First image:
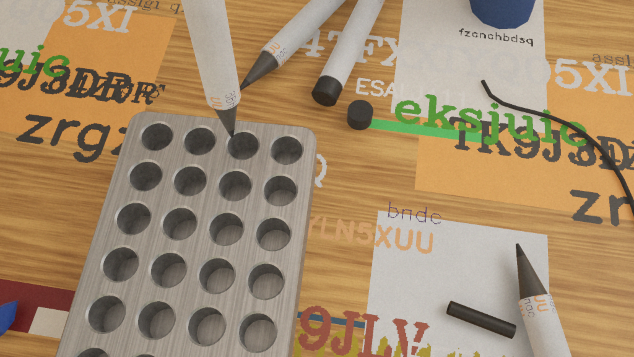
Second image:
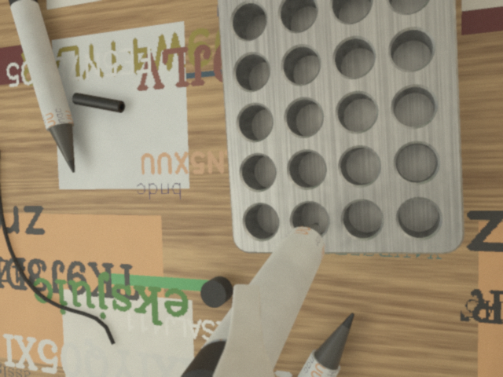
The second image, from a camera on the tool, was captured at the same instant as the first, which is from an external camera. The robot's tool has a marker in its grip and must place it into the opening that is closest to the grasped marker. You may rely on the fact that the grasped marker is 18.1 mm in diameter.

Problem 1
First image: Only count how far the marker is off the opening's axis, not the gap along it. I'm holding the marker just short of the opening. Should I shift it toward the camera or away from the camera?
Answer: I should shift it toward the camera.
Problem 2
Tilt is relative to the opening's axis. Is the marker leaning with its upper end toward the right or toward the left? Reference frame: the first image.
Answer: Its upper end is leaning toward the right.
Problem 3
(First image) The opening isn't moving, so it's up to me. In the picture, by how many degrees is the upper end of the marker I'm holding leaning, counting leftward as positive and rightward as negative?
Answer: -3°
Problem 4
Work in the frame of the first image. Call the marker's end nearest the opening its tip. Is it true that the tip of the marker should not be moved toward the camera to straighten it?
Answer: Yes
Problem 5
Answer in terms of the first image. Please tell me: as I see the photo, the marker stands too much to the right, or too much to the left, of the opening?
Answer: Too much to the left
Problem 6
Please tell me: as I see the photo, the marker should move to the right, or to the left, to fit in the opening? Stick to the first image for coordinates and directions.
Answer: To the right
